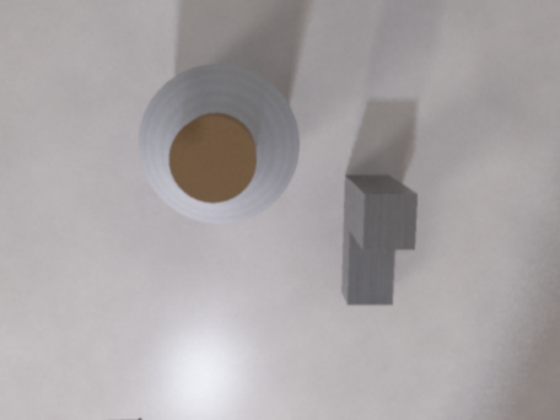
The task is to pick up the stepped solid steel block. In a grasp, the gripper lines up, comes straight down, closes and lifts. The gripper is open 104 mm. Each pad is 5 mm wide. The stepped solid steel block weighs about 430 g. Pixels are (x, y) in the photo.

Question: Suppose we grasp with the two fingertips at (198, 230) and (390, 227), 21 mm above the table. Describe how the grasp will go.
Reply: A finger hits the stepped solid steel block on the way in.
